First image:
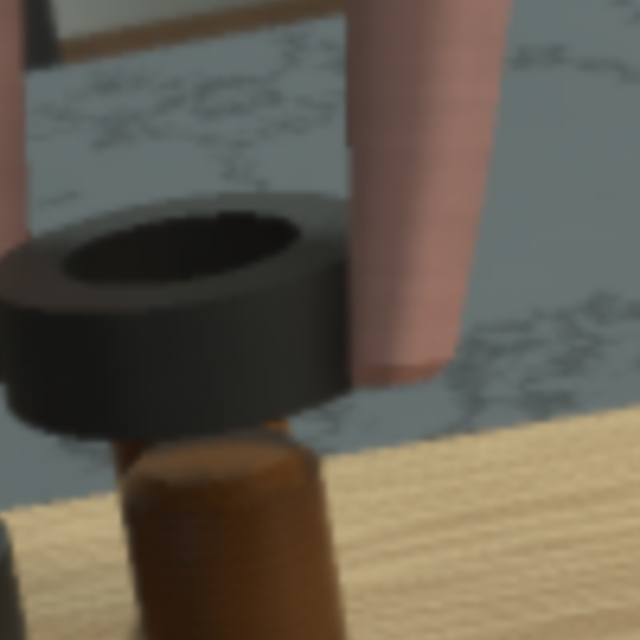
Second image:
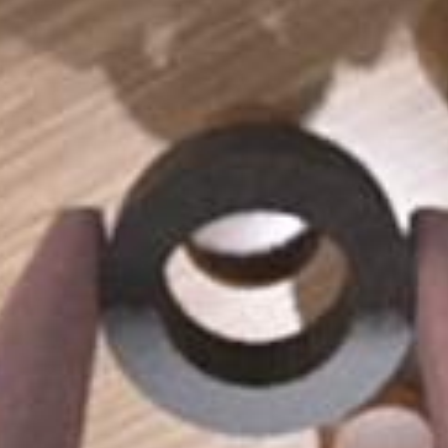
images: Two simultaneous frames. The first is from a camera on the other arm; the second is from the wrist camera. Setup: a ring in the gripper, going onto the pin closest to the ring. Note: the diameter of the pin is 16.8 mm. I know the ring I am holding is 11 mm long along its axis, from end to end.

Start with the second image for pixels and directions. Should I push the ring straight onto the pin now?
Yes. It's lined up and straight, so push it straight on.
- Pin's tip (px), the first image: (216,453)
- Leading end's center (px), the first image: (199,373)
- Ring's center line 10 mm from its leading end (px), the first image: (181,256)
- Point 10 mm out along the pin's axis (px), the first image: (197,336)
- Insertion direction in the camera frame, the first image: [0.16, 0.96, 0.22]
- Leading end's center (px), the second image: (256,260)
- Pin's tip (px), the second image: (250,232)
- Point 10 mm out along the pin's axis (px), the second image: (251,269)
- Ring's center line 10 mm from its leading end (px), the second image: (257,302)
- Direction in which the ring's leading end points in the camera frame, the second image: [0.00, -0.33, 0.94]
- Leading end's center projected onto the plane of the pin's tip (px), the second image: (255,236)
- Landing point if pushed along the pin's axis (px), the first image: (212,451)
